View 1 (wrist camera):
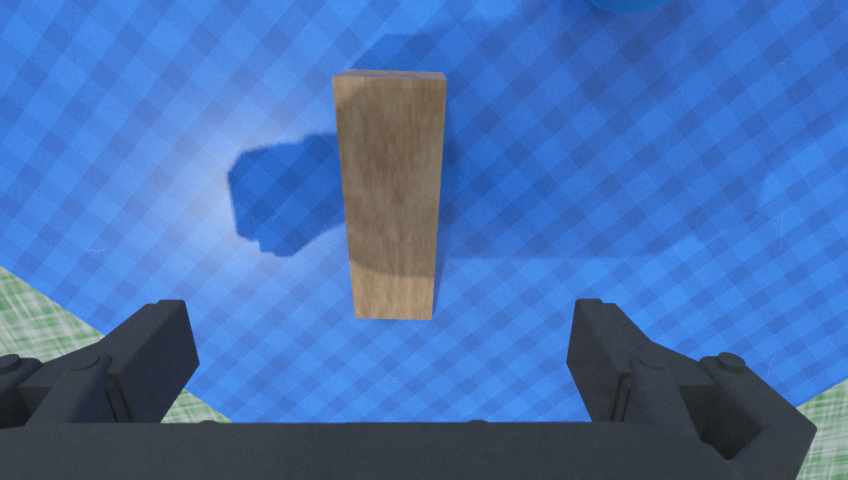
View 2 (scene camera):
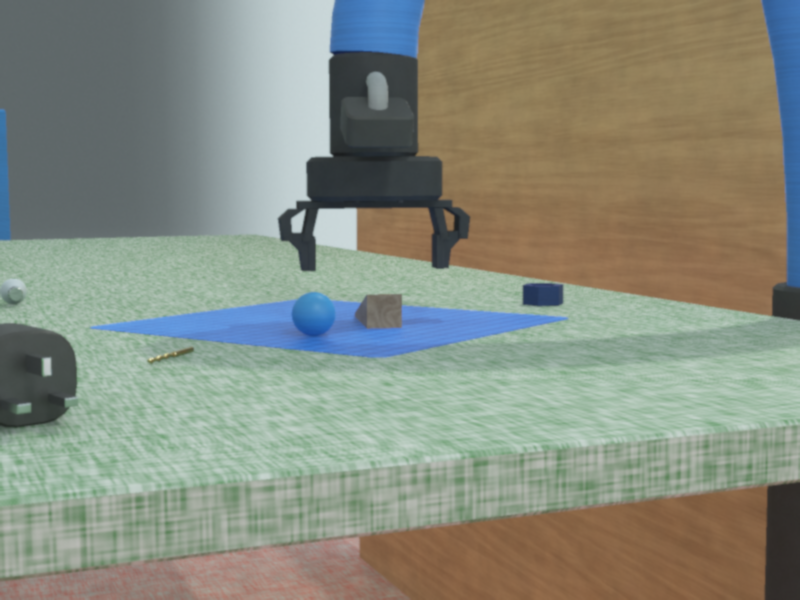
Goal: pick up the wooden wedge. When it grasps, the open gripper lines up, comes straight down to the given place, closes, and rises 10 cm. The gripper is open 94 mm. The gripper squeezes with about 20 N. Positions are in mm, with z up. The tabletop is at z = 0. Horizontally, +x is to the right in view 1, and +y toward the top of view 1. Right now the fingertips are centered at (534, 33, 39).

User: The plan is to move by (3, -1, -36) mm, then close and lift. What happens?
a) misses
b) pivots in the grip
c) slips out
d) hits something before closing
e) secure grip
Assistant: e

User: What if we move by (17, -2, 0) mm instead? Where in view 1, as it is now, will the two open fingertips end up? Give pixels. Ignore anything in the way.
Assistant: (264, 339) and (637, 339)

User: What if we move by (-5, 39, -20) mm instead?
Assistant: (177, 158) and (545, 158)
